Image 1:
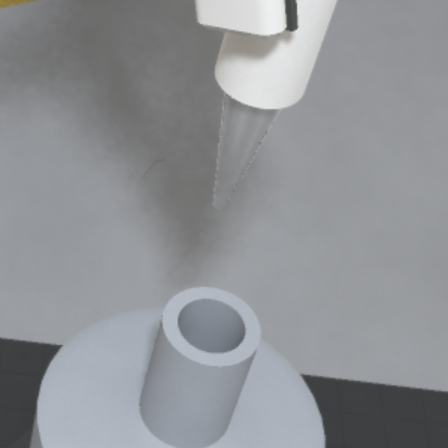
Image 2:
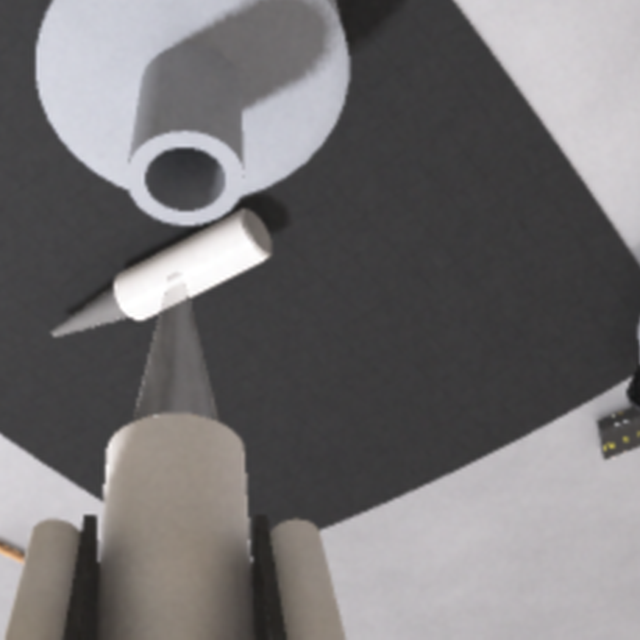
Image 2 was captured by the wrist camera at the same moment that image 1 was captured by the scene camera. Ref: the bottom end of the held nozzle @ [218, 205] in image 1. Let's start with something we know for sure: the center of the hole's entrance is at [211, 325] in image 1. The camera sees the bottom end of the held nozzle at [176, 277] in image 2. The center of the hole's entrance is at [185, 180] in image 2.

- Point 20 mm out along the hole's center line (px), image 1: [230, 265]
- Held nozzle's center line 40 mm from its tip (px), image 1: [270, 46]
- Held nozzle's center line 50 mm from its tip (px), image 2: [175, 576]
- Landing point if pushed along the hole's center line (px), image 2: [184, 151]
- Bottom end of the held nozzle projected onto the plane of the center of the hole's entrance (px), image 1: [188, 308]

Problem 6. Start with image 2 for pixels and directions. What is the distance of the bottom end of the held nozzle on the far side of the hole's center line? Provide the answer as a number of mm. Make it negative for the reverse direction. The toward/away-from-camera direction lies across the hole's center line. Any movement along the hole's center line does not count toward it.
-6

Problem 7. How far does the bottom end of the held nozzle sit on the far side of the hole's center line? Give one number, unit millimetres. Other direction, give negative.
-6

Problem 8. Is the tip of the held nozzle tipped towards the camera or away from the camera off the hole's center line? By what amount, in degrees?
Away, 0.2 degrees

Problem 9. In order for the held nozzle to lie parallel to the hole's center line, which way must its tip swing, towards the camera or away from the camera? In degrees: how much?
Towards, 0.2 degrees

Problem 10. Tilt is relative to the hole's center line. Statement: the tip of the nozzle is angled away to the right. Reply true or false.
false

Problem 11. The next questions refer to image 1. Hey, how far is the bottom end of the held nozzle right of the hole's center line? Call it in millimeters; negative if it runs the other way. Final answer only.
-6

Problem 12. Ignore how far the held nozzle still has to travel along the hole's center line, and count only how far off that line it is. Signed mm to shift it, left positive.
-6 mm
